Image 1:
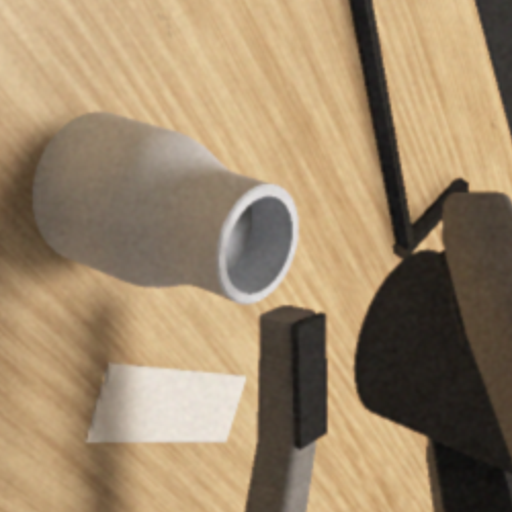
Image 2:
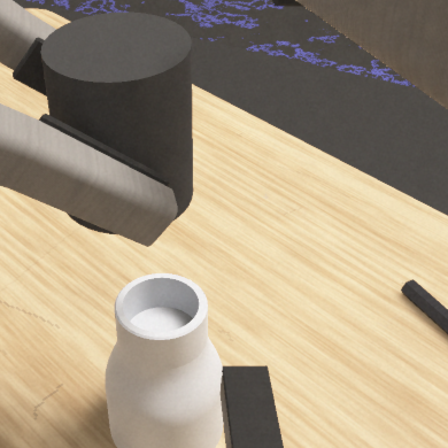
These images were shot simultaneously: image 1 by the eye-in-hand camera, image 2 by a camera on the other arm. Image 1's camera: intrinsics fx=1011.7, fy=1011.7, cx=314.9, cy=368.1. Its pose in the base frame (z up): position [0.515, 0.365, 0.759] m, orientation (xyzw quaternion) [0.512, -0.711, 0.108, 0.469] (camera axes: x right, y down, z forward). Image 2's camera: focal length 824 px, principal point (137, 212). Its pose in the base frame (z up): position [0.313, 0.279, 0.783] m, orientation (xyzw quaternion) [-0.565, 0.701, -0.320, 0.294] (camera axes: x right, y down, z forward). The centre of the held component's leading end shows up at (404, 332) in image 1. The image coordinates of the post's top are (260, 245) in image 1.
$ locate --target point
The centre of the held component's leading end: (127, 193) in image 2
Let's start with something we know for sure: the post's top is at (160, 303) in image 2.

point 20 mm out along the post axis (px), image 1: (357, 279)
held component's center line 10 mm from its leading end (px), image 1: (463, 354)
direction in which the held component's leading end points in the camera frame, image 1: [-0.78, -0.33, 0.54]
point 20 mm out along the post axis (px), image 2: (157, 233)
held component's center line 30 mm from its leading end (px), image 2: (116, 51)
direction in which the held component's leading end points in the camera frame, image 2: [0.05, 0.78, 0.62]
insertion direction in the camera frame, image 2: [0.05, 0.78, 0.62]
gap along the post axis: 32.9 mm
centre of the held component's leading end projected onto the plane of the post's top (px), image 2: (136, 314)
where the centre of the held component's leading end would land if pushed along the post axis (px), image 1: (237, 270)
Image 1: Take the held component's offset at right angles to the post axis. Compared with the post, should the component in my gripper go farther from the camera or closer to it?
It should go farther from the camera.
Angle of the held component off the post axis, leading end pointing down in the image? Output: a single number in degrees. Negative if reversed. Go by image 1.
0
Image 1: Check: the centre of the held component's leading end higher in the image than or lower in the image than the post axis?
lower
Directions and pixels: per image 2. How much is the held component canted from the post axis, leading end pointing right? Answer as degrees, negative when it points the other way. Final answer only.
0
